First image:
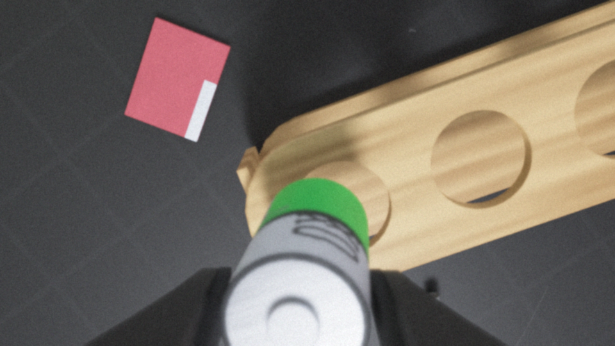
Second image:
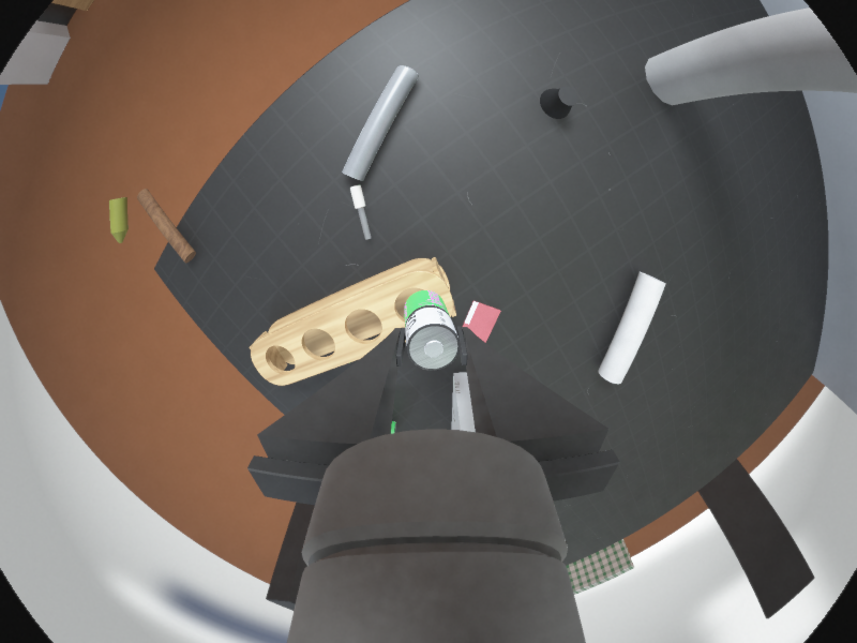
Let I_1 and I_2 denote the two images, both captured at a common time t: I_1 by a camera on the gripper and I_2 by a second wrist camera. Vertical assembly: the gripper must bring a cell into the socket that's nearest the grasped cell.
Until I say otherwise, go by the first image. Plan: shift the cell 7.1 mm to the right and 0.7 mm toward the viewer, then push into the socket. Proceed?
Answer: No. Swing the cell's tail end 6° to the right, pivoting on its tip. Then make that move, and guide it straight in.
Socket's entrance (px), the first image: (341, 209)
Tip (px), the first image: (316, 227)
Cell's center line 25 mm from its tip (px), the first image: (307, 266)
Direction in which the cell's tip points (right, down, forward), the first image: [0.09, -0.24, 0.97]
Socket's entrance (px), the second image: (414, 306)
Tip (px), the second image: (424, 309)
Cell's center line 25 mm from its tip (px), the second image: (428, 326)
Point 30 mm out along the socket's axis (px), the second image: (412, 326)
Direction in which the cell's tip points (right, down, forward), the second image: [-0.10, -0.41, 0.91]
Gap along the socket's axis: 9.4 mm
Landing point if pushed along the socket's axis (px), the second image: (424, 304)
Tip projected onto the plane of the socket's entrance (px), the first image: (315, 215)
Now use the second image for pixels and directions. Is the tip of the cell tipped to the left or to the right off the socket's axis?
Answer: Left
